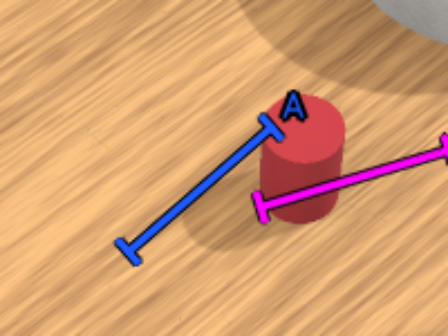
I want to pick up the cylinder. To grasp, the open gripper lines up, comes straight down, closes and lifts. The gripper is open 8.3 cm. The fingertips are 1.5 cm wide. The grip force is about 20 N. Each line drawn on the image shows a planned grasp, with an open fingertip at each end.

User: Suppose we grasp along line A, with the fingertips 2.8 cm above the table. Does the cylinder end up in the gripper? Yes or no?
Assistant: No
